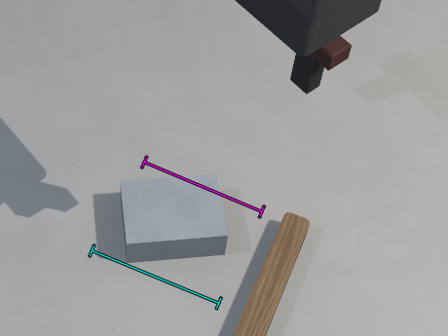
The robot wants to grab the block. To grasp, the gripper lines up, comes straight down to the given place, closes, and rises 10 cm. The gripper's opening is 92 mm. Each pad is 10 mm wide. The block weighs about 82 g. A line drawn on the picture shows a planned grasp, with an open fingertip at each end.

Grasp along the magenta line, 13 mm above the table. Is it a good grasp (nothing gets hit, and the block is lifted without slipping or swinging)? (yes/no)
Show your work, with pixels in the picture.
Open fingertips: [144, 162] and [261, 211]
Way in: clear.
The fingers overlap it by 13 mm from their tips.
They meet a corner or a slope.
That's too steep for friction to hold.
Answer: no
